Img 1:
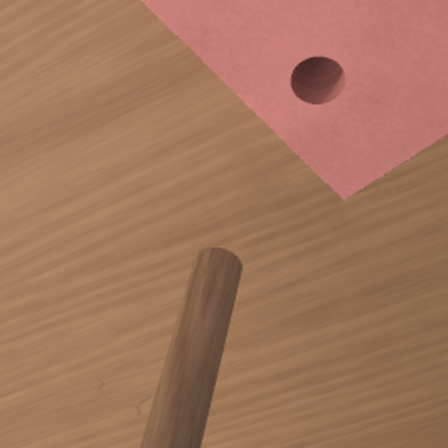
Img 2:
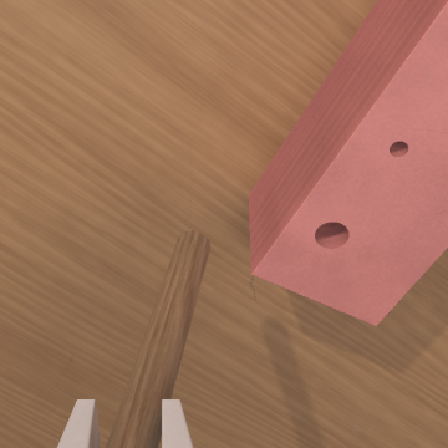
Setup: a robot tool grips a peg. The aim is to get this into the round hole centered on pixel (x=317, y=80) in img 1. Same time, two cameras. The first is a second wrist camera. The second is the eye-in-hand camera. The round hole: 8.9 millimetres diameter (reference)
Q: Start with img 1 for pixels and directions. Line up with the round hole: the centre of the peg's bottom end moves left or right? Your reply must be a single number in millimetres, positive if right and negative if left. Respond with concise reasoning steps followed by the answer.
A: Tip at (218, 263), round hole at (317, 80)
Gap along the axis ≈ 8.7 mm
Pushed straight in, it lands at (221, 232)
Its miss has a component of 91.0 px left
Scale that way ≈ 5.77 px/mm
Offset = 91.0 / 5.77 = 15.8 mm
Answer: 15.8
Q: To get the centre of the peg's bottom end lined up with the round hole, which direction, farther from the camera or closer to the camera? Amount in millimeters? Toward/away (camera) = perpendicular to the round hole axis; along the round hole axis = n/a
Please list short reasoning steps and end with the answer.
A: Img 1: tip at (218, 263), round hole at (317, 80)
Img 2: tip at (193, 244), round hole at (331, 235)
Let g be the gap along the axis, d the offset away from img 1's camera, and s the offset to the right in img 1
s ≈ -15.8 mm
In img 1 it looks 30.9 mm out along the axis: 0.5 g + 0.86 d + 0.09 s = 30.9
In img 2 it looks -3.5 mm out along the axis: 0.63 g + 0.1 d + 0.77 s = -3.5
Solving: g = 8.6 mm, d = 32.6 mm
Answer: 32.6 mm closer
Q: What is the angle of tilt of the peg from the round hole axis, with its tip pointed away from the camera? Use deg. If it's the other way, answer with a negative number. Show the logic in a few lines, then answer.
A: Tip at (218, 263)
30 mm back along its center line: (182, 400)
If it were straight, that would be at (206, 392)
The difference has a component of 10.5 px farther from the camera
At about 4.35 px/mm, that's 10.5 / 4.35 = 2.4 mm
Its back end leans asin(2.4 / 30) = 5° that way, so its tip points closer to the camera
Answer: -5
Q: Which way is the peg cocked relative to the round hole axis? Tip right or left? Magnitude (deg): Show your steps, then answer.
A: Tip at (218, 263)
30 mm back along its center line: (182, 400)
If it were straight, that would be at (206, 392)
The difference has a component of 24.8 px left
At about 6.52 px/mm, that's 24.8 / 6.52 = 3.8 mm
Its back end leans asin(3.8 / 30) = 7° that way, so its tip points right
Answer: 7° right
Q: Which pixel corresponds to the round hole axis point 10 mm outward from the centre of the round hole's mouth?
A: (319, 113)
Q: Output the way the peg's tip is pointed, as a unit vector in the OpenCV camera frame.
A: [0.21, -0.66, 0.72]
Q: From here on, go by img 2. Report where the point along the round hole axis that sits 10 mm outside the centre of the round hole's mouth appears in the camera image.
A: (336, 260)
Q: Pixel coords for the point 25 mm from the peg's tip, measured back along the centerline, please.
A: (174, 306)
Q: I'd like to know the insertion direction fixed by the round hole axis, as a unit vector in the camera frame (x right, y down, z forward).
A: [0.08, -0.52, 0.85]
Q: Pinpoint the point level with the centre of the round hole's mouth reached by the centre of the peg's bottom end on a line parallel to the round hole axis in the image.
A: (195, 223)
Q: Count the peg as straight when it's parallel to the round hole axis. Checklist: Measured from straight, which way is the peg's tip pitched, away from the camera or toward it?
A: The tip is pitched 6° away from the camera.
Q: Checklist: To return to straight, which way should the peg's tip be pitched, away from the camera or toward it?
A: The tip should be pitched 6° toward the camera.
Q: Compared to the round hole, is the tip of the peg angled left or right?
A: Right.
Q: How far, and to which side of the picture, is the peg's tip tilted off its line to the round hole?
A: 6° to the right
